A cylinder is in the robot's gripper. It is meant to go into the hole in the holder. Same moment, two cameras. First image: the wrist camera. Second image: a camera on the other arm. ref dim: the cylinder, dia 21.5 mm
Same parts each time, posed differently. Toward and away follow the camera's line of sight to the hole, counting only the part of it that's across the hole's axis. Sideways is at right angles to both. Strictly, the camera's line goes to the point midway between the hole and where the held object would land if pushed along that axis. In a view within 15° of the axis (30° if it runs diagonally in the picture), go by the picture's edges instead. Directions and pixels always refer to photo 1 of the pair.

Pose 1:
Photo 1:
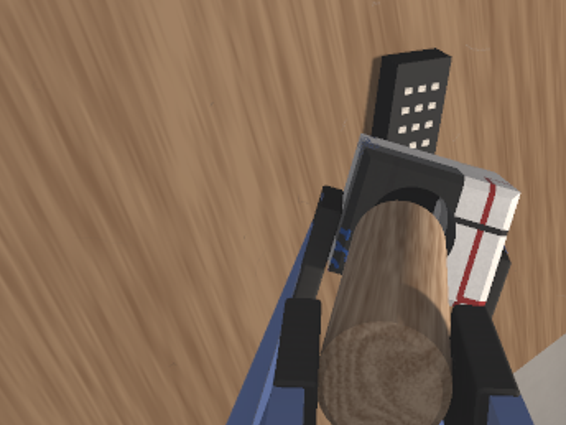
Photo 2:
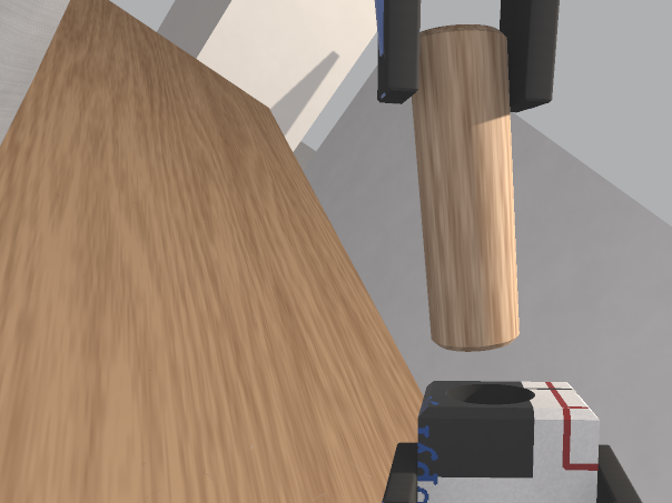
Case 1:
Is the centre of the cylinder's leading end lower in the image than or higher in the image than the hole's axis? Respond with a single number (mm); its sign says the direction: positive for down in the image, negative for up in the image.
-0.2

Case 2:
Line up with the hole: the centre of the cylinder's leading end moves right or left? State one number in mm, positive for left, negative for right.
-3.9
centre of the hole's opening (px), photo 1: [410, 231]

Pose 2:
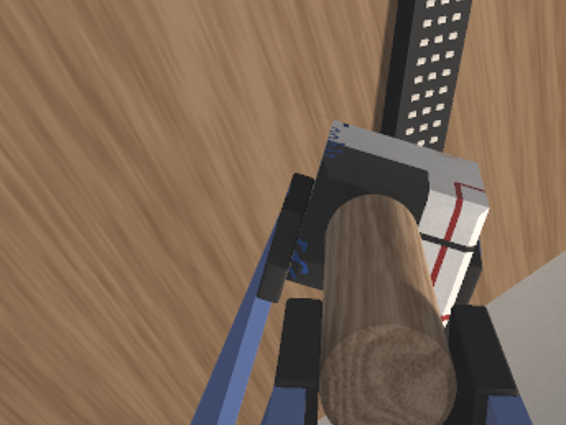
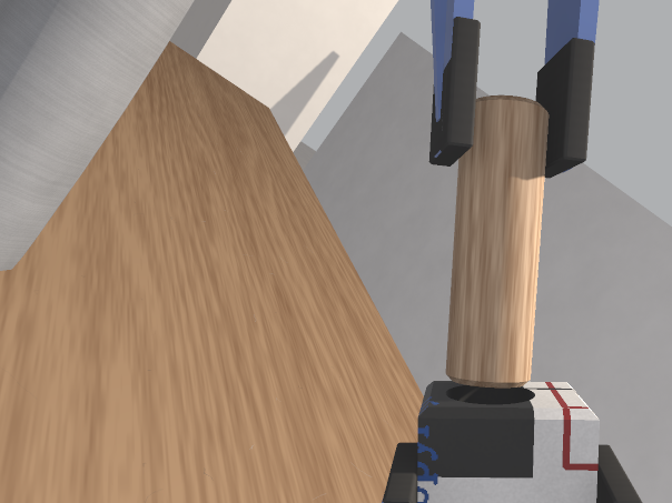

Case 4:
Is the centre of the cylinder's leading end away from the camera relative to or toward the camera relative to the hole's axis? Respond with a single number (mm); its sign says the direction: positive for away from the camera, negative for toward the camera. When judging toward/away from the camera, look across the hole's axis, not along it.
-3.2

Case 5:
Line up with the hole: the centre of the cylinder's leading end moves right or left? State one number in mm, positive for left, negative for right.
0.2
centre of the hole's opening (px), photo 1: [370, 245]

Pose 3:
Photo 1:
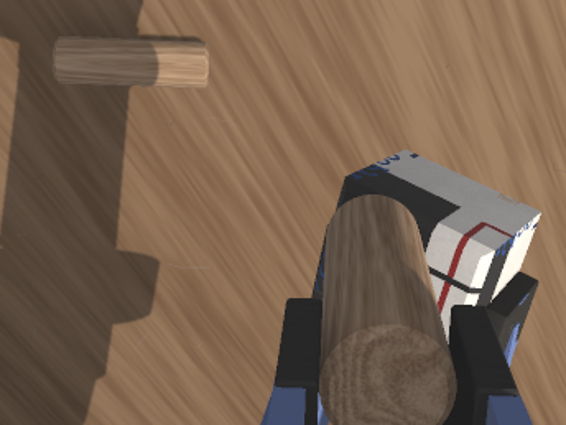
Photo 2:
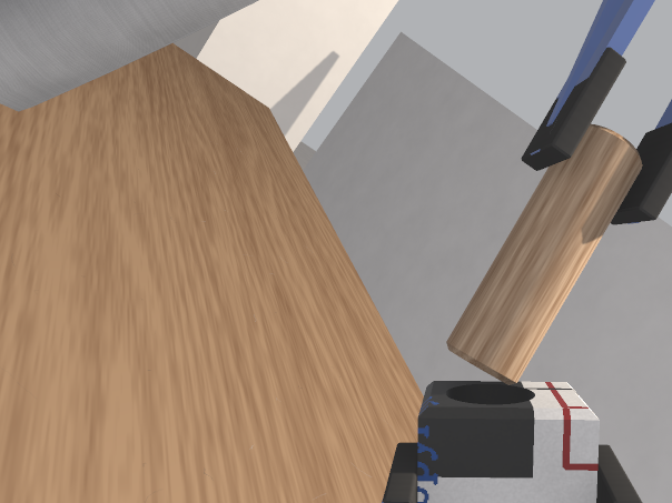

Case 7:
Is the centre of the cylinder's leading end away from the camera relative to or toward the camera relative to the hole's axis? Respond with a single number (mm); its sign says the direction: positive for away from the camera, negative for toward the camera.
-6.0

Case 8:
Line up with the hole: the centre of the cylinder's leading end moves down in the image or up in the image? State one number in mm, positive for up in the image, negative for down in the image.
-7.5
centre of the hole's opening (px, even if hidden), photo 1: [381, 269]
